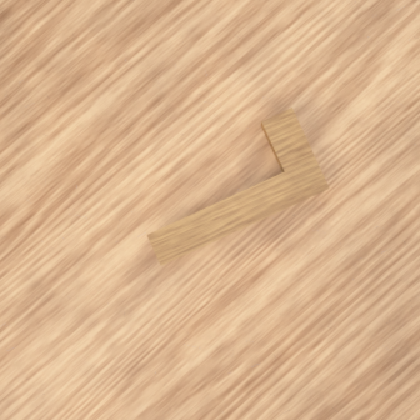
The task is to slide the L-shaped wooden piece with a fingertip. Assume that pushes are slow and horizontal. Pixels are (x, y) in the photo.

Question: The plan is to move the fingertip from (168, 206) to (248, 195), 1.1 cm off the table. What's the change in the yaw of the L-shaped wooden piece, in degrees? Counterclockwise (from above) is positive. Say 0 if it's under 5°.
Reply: 9
